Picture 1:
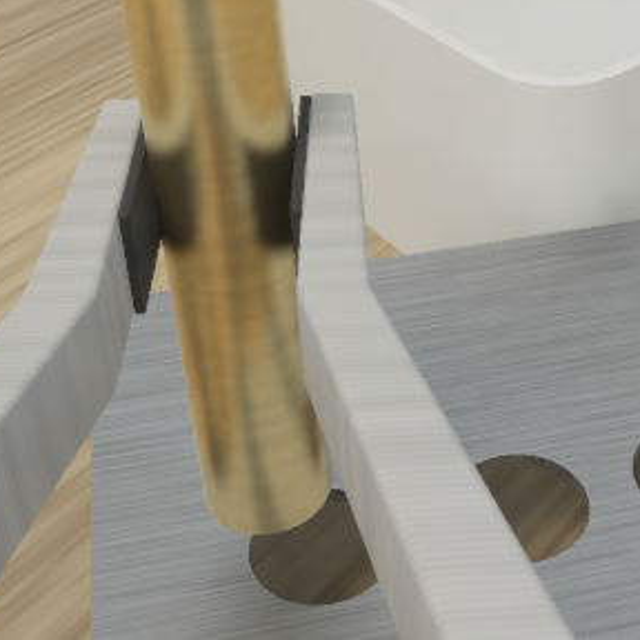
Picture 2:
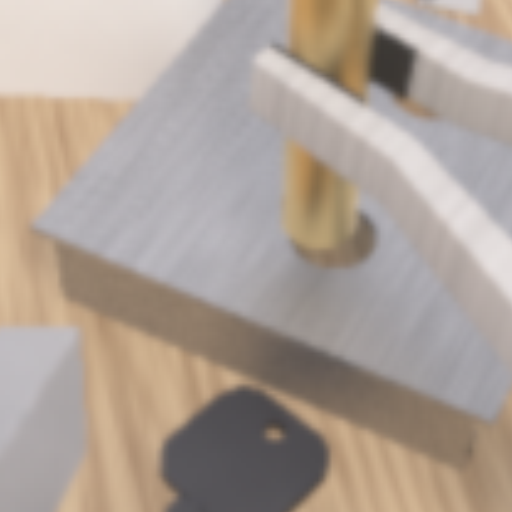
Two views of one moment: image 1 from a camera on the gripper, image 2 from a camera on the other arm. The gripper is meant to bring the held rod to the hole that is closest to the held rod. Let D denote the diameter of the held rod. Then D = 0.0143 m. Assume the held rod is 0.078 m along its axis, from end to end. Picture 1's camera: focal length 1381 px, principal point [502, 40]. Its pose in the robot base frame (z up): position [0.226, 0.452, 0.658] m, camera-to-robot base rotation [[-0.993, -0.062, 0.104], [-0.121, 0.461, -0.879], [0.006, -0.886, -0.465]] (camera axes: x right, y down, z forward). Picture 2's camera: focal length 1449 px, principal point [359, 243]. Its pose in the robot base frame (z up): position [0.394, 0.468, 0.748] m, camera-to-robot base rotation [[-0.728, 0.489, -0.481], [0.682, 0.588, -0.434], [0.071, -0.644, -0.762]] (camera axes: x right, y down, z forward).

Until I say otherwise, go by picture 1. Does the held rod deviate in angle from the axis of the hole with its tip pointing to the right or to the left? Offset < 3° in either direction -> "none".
none
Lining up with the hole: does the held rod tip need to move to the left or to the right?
Right
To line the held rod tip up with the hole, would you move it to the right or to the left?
Right
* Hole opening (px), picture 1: [323, 544]
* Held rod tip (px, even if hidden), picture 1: [270, 497]
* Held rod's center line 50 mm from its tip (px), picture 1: [219, 124]
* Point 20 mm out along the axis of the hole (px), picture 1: [313, 414]
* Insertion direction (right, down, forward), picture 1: [-0.01, 0.89, 0.46]
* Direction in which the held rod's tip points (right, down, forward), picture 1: [0.02, 0.88, 0.48]
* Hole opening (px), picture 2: [333, 235]
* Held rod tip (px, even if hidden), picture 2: [318, 226]
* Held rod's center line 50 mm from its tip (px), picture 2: [331, 34]
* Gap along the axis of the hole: 7.8 mm
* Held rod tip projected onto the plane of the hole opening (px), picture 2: [316, 252]
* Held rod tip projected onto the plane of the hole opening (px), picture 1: [275, 546]
